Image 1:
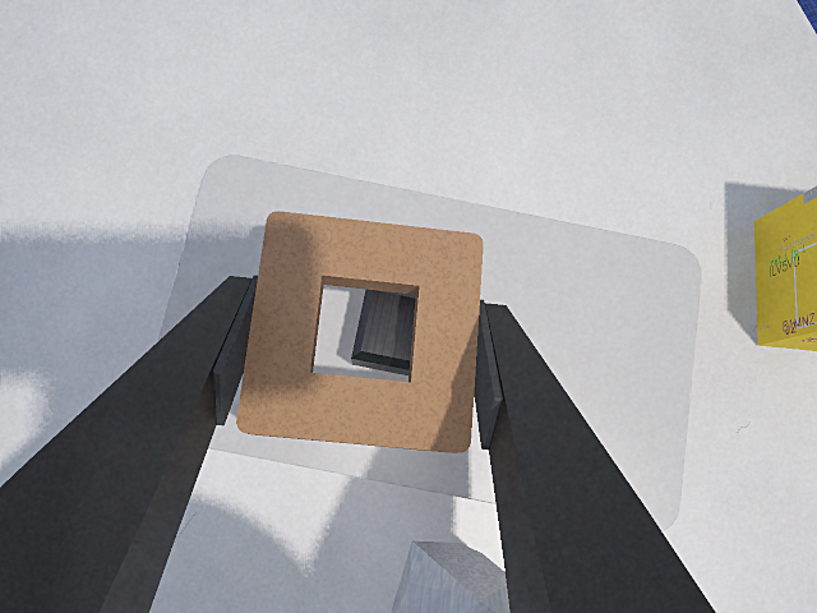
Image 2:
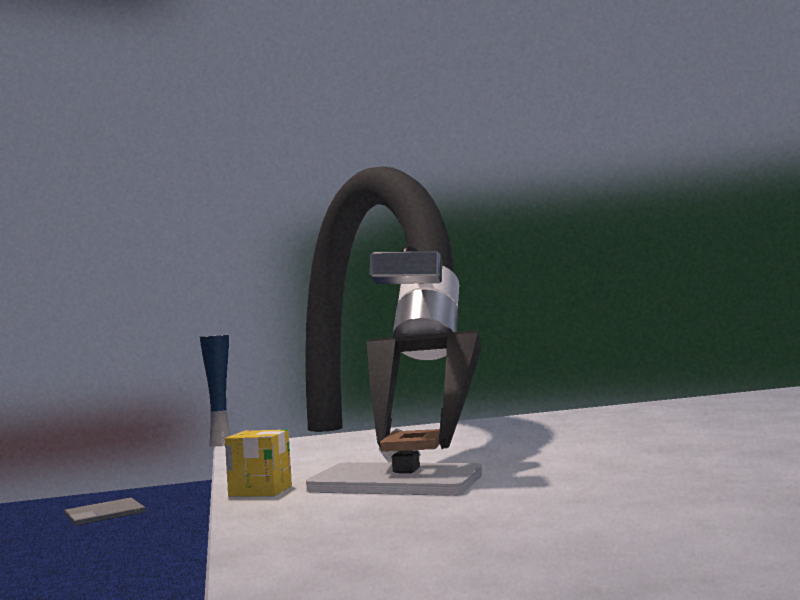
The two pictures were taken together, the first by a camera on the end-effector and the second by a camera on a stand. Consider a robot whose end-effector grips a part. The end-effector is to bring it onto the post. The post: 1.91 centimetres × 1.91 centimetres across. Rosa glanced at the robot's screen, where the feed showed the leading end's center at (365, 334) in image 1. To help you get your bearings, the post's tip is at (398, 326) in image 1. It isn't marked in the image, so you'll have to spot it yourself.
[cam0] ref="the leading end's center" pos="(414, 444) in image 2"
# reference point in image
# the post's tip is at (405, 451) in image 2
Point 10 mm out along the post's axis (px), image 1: (400, 318)
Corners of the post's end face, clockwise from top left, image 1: (373, 290), (434, 302), (423, 363), (360, 350)
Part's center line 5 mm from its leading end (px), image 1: (365, 330)
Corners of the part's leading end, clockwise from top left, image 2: (380, 451), (394, 439), (446, 437), (435, 449)
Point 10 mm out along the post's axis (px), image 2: (404, 440)
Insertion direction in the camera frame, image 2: [0.06, 1.00, -0.02]
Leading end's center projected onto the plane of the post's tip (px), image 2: (414, 450)
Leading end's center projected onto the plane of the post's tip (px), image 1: (365, 338)

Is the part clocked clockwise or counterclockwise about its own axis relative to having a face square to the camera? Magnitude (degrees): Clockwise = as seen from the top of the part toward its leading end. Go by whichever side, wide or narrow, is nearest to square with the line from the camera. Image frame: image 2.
Clockwise, 14°

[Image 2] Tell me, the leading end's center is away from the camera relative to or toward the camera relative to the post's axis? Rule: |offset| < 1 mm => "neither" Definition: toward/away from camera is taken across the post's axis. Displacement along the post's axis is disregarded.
Away

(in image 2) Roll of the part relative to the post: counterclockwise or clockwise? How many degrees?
Counterclockwise, 6°

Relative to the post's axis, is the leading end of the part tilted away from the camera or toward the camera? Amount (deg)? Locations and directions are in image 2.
Away, 1°

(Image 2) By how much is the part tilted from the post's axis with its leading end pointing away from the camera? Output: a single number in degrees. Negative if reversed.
1

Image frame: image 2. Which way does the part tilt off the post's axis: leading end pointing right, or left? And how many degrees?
Right, 2°
